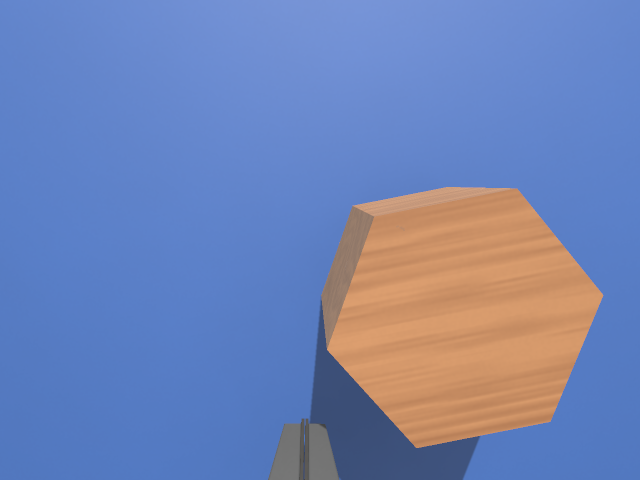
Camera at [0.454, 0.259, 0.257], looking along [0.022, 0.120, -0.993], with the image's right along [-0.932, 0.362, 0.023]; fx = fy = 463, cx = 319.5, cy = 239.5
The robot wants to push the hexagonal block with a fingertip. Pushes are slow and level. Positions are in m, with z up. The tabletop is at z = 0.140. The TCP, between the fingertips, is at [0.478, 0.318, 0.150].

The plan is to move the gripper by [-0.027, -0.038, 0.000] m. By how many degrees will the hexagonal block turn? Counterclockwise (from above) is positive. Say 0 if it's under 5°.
-35

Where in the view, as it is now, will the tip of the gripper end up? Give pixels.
[350, 261]

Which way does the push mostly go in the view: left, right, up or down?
up
